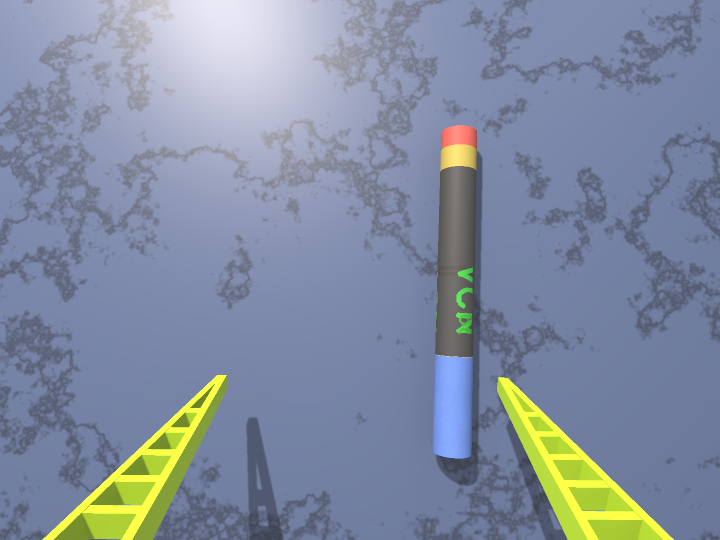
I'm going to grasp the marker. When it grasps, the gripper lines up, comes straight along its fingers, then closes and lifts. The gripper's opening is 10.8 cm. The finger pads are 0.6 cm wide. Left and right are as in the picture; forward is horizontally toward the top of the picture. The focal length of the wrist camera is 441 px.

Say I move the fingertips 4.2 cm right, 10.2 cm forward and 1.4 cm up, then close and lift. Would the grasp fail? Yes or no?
Yes

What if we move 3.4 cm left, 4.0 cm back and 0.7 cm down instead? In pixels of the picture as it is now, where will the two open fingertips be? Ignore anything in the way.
(146, 479) and (412, 482)
